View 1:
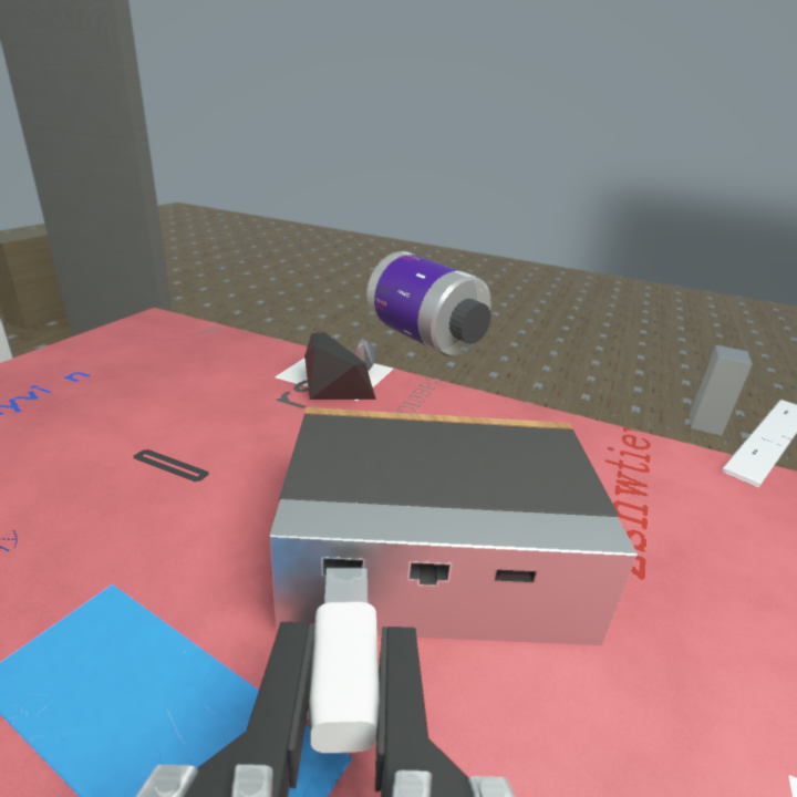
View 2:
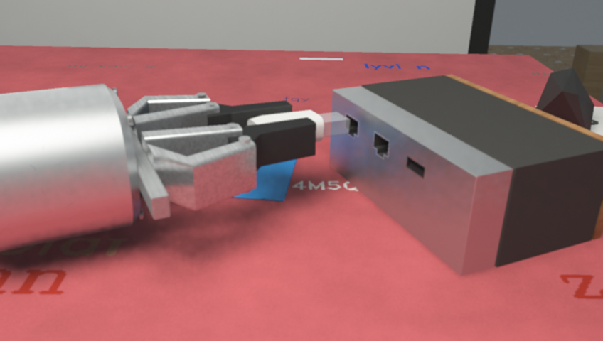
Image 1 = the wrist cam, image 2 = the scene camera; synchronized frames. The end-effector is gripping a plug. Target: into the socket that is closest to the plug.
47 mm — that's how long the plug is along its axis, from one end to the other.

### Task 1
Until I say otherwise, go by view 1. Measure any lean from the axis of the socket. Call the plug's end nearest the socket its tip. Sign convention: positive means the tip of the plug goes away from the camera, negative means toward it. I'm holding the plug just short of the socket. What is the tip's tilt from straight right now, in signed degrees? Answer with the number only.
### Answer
3

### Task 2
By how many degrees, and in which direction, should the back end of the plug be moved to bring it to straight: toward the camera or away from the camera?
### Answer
3°, away from the camera

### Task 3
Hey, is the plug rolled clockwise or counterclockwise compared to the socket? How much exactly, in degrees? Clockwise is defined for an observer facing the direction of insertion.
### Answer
0 deg

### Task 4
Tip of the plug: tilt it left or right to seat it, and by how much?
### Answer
Right by 4°

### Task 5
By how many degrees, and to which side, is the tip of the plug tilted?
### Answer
4° to the left

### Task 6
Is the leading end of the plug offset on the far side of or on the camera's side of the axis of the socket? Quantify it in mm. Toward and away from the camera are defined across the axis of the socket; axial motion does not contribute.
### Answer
camera's side, 2.8 mm

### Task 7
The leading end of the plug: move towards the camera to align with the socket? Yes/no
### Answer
no
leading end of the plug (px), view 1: (346, 576)
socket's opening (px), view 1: (342, 567)
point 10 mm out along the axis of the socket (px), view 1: (339, 593)
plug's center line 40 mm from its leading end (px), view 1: (344, 707)
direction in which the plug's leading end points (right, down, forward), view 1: [-0.07, -0.45, 0.89]
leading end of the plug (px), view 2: (343, 122)
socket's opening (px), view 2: (351, 124)
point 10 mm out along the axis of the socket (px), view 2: (333, 127)
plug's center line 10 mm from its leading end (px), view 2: (325, 124)
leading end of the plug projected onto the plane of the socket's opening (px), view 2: (353, 120)
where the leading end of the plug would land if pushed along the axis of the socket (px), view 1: (348, 561)

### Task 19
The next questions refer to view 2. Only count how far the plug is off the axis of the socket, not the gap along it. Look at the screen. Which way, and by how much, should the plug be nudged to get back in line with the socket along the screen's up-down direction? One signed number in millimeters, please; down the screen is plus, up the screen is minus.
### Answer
+1.9 mm

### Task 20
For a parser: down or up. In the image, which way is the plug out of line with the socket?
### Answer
up
